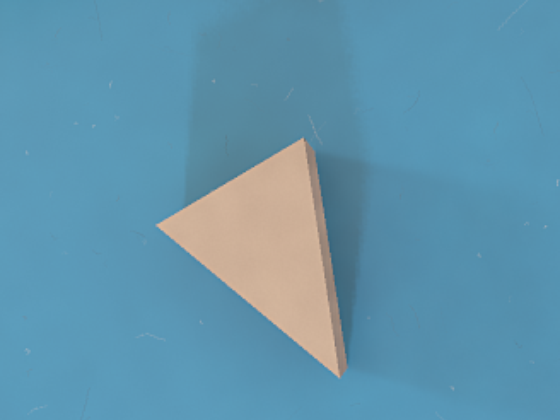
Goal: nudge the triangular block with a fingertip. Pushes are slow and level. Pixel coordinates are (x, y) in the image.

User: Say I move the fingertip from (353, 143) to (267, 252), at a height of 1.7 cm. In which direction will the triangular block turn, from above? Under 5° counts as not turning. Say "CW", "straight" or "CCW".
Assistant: CCW
